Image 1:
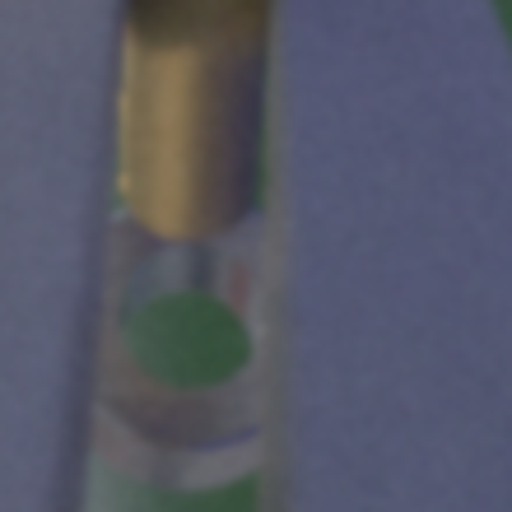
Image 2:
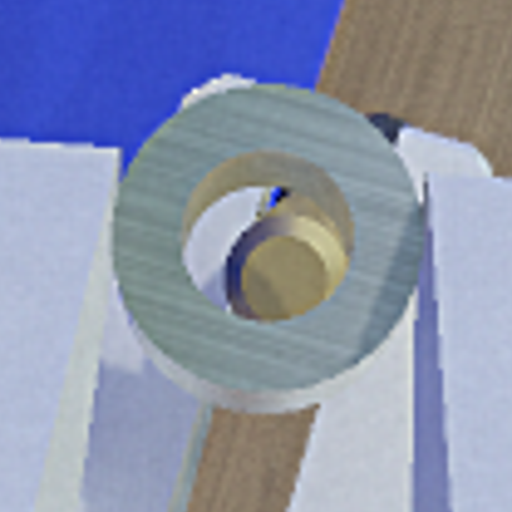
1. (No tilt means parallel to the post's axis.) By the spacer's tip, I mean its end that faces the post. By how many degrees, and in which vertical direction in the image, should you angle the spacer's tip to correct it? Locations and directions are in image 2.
17° up
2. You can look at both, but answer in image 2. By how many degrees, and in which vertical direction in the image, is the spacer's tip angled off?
17° down
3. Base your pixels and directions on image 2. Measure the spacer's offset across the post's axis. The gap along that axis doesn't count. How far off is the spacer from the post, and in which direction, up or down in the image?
2 mm up
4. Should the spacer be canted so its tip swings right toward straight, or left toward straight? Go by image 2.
Right
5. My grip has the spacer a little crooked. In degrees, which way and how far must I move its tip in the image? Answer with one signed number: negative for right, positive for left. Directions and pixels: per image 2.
-6°
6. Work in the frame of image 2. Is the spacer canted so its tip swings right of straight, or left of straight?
Left
